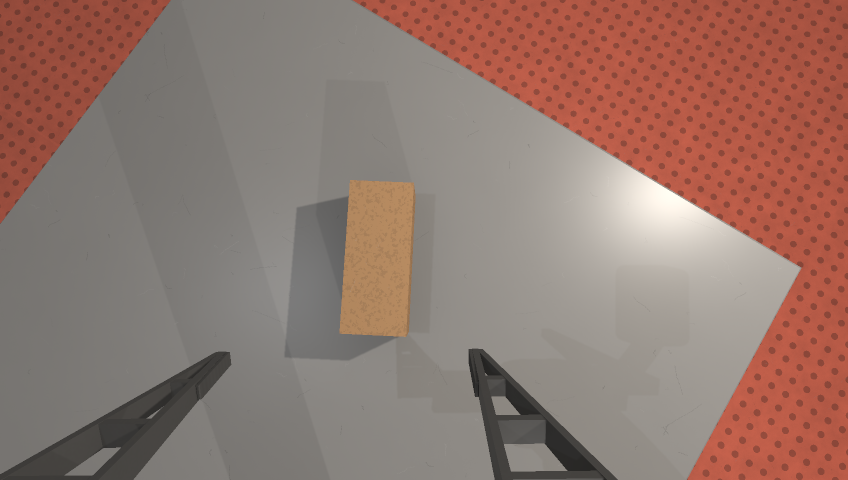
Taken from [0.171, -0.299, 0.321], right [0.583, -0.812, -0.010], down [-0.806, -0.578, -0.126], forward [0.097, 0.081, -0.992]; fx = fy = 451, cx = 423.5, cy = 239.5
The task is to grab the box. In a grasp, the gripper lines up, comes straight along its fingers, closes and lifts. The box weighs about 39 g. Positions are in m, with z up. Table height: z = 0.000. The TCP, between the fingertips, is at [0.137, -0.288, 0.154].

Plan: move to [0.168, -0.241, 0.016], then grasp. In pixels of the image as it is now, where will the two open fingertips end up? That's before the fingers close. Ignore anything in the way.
[293, 251] and [419, 249]

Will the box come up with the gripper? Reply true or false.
true

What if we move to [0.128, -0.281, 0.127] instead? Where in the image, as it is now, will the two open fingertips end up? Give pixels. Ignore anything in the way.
[230, 357] and [435, 355]

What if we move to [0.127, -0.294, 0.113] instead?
[266, 372] and [458, 370]

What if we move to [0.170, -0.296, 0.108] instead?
[330, 297] and [514, 295]

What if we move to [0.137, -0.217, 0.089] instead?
[177, 258] and [343, 256]

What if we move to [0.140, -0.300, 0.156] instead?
[257, 372] and [499, 370]

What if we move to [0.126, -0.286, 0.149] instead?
[213, 379] and [445, 376]

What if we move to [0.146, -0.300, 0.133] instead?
[289, 350] and [499, 347]

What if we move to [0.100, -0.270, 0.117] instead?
[182, 393] and [378, 391]
